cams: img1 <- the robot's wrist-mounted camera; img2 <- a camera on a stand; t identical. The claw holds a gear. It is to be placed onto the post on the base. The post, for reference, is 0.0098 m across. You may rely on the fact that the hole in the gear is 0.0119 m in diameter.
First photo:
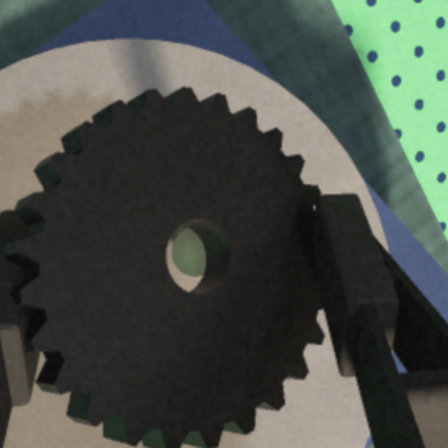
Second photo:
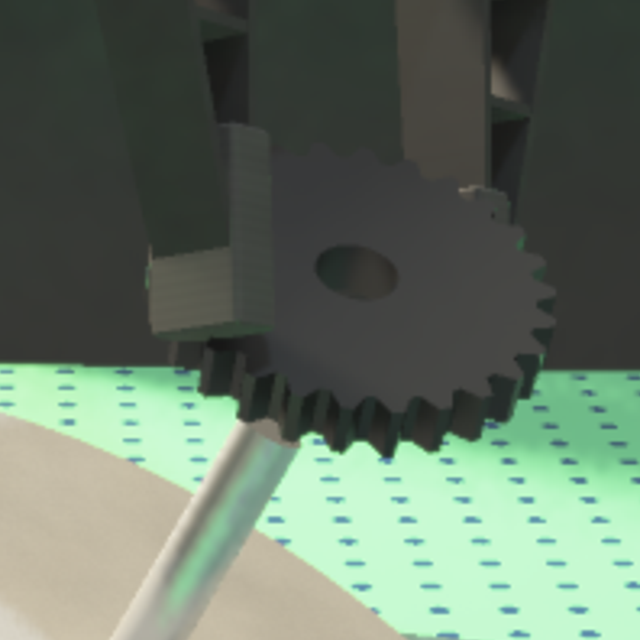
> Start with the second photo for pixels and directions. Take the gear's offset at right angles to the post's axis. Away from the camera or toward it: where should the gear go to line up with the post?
Toward it
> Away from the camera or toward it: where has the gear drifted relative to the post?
Away from it
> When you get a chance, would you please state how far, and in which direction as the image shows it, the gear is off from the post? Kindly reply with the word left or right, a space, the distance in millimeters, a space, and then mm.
right 1.2 mm
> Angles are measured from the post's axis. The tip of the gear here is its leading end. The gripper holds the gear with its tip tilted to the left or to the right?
The tip is tilted to the right.
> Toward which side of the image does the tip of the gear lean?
Right
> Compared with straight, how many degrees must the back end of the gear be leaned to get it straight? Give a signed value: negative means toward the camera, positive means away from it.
+25°
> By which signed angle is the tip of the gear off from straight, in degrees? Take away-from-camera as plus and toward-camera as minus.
+25°
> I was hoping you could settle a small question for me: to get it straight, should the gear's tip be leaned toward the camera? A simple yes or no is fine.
Yes
